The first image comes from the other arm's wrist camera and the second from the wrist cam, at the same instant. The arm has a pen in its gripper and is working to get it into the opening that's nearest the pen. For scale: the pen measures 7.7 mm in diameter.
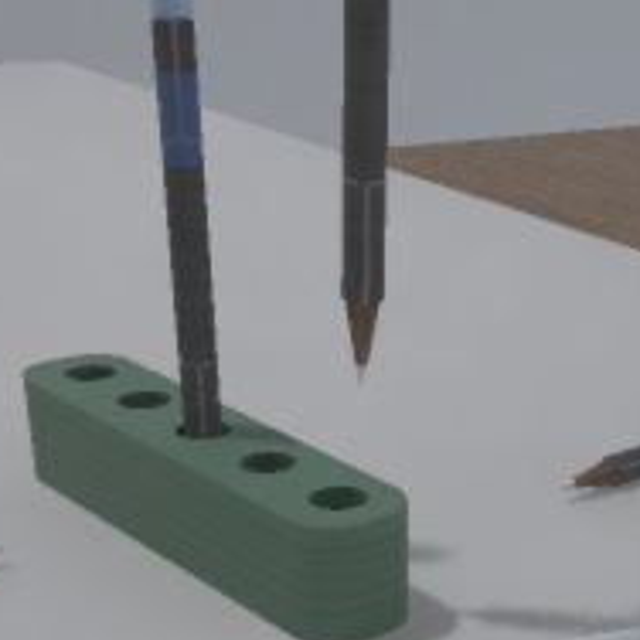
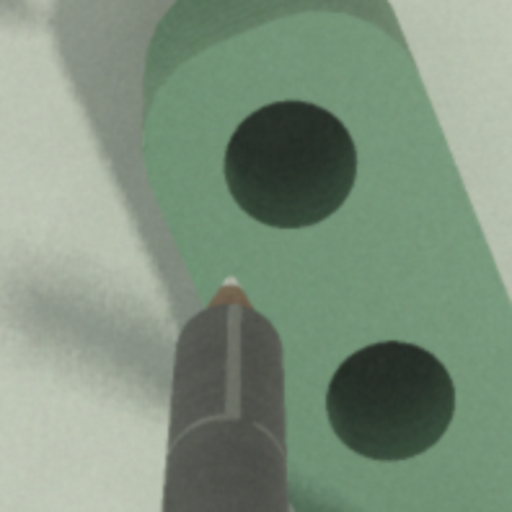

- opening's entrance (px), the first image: (338, 498)
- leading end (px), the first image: (361, 385)
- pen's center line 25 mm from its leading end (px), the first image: (363, 254)
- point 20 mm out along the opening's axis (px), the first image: (335, 399)
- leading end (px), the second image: (230, 281)
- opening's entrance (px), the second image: (290, 165)
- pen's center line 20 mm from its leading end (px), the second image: (228, 370)
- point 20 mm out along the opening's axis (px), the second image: (303, 238)
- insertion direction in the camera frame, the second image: [0.03, -0.33, 0.94]
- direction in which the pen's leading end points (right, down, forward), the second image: [0.06, -0.31, 0.95]
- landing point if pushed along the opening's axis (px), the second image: (223, 199)
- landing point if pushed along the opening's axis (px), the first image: (363, 488)
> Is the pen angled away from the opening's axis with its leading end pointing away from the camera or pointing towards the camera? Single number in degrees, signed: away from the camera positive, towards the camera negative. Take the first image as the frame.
0.5
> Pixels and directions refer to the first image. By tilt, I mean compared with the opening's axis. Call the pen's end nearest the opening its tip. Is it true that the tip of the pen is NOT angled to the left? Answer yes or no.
no
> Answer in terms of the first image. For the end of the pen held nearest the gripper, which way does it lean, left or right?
right
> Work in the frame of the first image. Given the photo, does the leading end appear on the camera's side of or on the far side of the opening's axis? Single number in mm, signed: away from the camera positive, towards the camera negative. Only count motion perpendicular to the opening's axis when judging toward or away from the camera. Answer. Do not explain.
4
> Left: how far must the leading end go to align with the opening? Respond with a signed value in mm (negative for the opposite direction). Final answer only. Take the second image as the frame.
-6
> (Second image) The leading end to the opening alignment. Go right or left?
right
